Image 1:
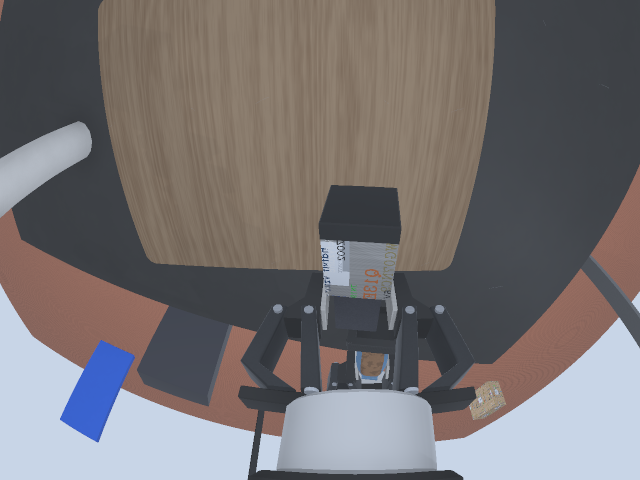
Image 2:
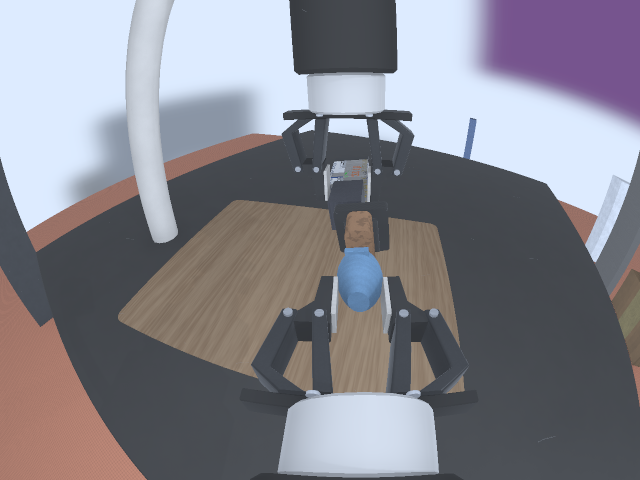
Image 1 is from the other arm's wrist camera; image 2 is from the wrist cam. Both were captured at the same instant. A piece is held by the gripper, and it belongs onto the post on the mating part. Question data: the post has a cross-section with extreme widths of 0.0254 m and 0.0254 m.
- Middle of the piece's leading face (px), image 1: (377, 322)
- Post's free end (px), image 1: (357, 313)
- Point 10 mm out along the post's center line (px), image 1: (357, 322)
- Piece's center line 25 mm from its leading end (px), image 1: (374, 339)
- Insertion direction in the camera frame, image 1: [-0.07, -0.77, -0.63]
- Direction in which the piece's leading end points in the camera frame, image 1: [-0.09, -0.75, -0.65]
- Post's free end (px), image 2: (346, 216)
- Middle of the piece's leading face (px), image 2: (363, 223)
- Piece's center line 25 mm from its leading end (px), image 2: (362, 246)
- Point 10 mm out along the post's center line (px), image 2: (344, 223)
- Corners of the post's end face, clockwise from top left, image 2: (327, 202), (361, 201), (363, 229), (332, 229)
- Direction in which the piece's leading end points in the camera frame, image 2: [0.15, -0.65, 0.75]
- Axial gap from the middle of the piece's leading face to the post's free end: 1.0 cm
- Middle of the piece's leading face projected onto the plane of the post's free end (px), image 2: (363, 216)
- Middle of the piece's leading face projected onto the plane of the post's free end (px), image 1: (378, 314)

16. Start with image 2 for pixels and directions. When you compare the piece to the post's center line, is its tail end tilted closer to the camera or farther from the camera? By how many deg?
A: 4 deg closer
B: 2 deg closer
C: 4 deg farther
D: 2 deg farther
D

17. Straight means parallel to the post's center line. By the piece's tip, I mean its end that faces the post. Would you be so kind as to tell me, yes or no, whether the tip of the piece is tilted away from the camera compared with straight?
No

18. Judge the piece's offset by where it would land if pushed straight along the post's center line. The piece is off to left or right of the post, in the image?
Right

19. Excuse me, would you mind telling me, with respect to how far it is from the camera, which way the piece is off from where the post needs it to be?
Too near the camera

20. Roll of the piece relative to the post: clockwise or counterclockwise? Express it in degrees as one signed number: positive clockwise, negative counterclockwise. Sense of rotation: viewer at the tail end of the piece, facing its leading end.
-1

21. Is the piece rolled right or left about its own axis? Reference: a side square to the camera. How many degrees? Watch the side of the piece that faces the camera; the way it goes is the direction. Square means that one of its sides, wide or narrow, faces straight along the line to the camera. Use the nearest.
8 deg left

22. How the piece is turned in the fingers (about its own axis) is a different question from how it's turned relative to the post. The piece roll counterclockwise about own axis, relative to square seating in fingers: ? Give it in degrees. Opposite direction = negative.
7

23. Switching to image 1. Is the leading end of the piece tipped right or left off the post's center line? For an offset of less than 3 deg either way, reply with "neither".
neither

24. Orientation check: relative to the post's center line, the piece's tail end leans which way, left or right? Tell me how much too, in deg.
1 deg right
